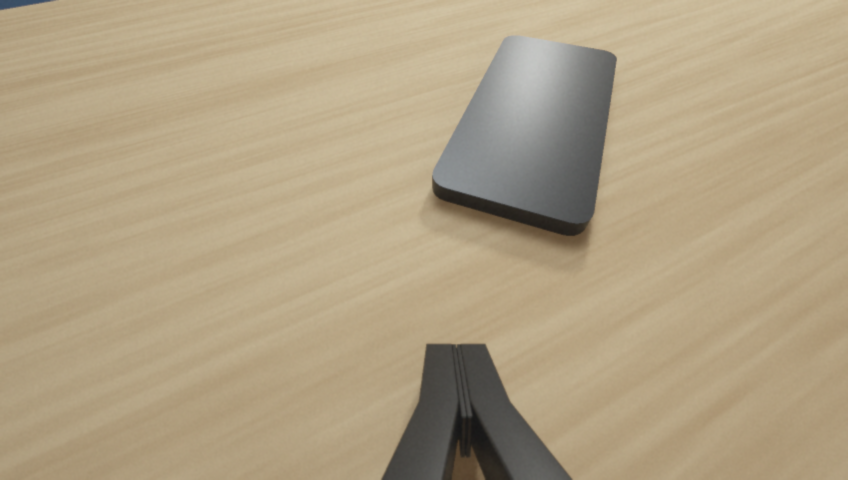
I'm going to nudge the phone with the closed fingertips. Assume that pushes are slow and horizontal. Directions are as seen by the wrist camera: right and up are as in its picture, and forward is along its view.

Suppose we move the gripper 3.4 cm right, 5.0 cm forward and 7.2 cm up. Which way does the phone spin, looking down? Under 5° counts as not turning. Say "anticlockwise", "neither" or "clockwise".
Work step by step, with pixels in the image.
The push goes from [455, 359] to [514, 179].
In the image, it goes mostly up.
The center of mass is at [536, 113].
The push's line passes through the center of mass.
Pushing up, through the center of mass, slides it with almost no turn.
Answer: neither
